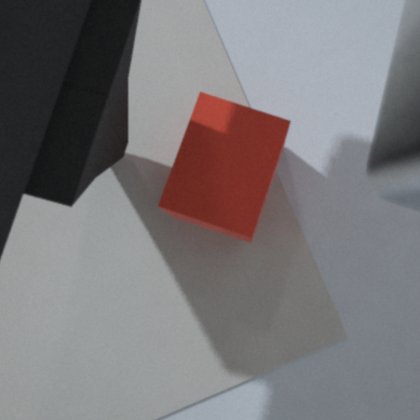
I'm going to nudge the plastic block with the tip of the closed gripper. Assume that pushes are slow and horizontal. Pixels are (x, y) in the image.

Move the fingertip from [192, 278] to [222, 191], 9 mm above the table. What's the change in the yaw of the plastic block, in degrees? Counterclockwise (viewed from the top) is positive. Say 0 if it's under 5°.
0

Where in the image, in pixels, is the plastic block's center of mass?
[227, 172]

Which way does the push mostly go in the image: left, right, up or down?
up
